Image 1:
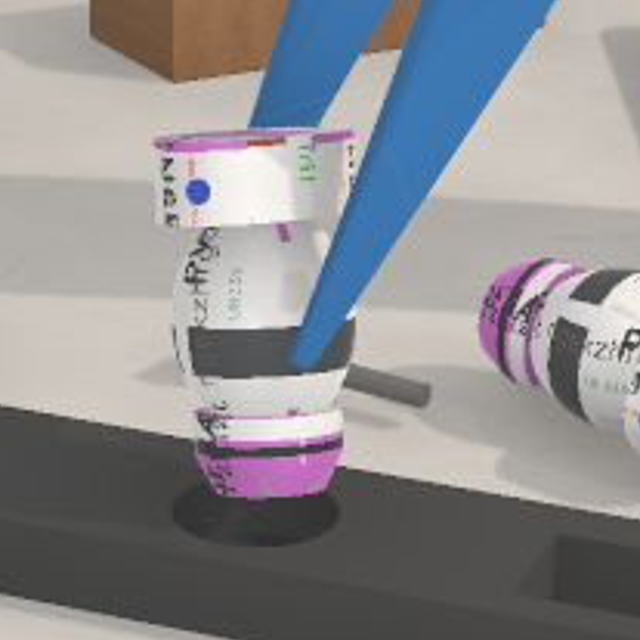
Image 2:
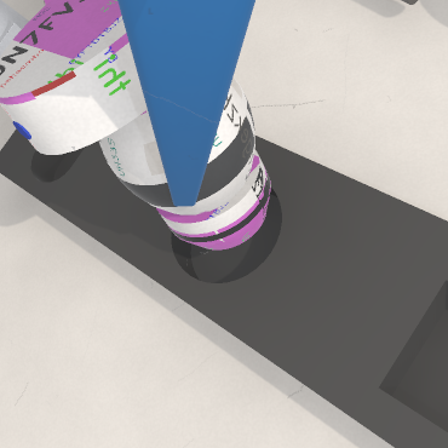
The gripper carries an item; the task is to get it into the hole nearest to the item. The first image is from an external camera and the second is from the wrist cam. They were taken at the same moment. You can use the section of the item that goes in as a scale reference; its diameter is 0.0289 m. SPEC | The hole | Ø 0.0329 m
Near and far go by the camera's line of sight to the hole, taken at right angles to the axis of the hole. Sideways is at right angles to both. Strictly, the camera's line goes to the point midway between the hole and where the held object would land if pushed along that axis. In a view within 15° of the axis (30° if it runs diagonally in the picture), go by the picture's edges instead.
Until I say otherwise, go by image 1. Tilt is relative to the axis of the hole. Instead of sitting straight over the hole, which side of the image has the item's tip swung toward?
Right
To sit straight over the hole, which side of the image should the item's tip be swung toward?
Left
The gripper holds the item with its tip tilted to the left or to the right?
The tip is tilted to the right.
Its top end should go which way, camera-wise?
Toward the camera.
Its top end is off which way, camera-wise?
Away from the camera.
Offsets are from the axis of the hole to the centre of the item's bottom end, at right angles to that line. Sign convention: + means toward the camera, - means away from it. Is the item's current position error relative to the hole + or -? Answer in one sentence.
The error is -.
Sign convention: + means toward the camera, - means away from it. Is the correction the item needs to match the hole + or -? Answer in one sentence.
The correction is +.
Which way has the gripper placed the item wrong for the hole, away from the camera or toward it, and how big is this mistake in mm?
Away from the camera, 1 mm.
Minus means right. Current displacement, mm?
-3 mm
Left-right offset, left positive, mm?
-3 mm
